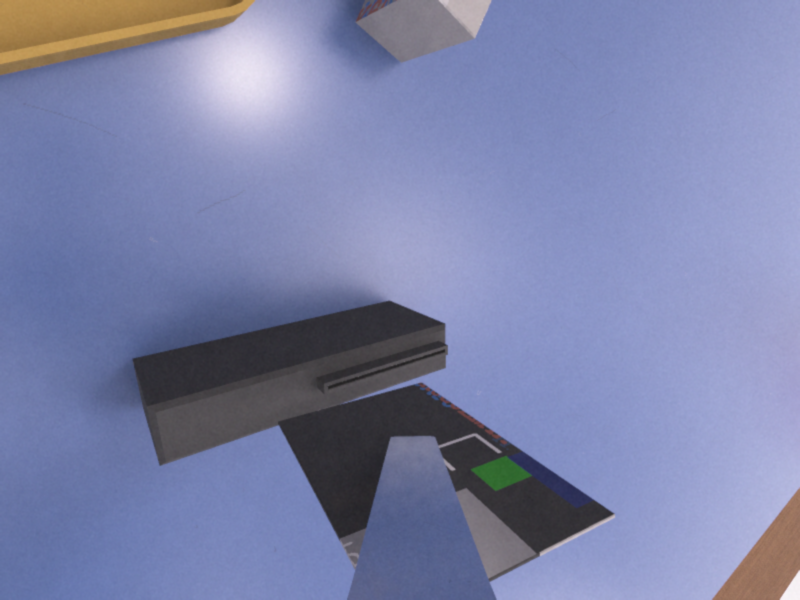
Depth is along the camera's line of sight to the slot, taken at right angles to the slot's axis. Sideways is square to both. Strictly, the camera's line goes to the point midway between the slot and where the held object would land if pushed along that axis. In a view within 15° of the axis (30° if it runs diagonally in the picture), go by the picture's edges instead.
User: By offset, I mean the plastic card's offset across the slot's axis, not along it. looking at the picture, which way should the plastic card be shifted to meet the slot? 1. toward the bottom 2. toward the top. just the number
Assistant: 2

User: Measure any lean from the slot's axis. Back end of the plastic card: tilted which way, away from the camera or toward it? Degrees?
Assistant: Toward the camera, 8.0°

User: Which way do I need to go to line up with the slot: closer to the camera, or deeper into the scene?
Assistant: Deeper into the scene.
